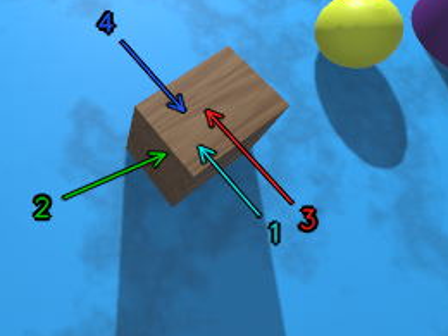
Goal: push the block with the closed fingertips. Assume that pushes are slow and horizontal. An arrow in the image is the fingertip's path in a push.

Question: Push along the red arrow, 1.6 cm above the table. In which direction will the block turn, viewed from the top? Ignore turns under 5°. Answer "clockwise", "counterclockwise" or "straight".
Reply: counterclockwise
